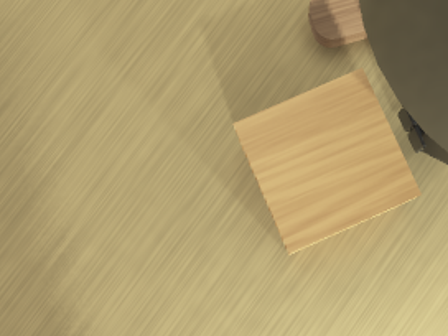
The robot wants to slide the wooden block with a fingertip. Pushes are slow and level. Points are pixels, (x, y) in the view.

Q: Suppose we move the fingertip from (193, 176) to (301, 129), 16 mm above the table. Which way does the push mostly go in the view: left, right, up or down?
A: right

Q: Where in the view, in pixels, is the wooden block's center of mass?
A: (323, 167)

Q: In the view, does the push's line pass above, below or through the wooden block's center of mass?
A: Above it

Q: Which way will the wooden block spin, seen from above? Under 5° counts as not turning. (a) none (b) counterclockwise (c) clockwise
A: c
